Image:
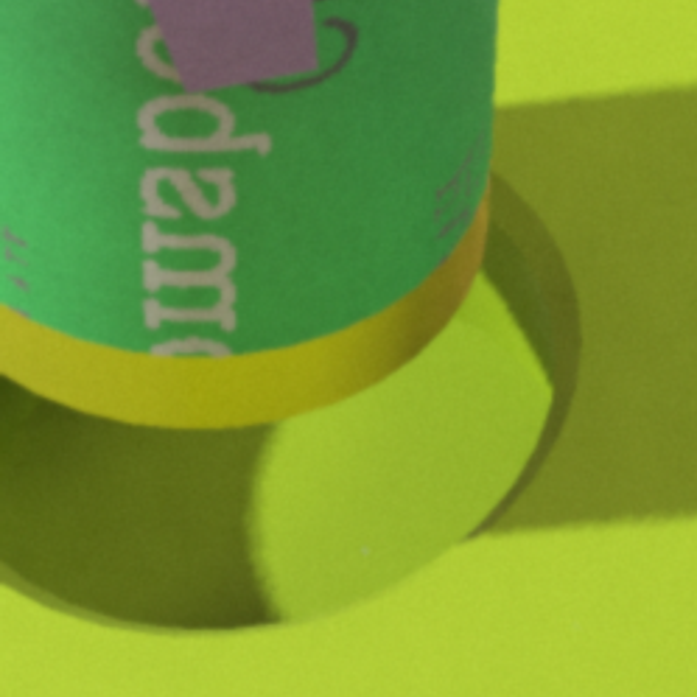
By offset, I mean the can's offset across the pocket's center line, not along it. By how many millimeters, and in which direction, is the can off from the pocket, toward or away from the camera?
2.4 mm away from the camera
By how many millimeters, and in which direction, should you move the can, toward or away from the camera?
2.4 mm toward the camera
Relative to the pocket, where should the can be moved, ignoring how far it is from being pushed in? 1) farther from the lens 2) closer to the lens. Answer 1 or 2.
2
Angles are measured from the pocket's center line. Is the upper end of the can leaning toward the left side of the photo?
No
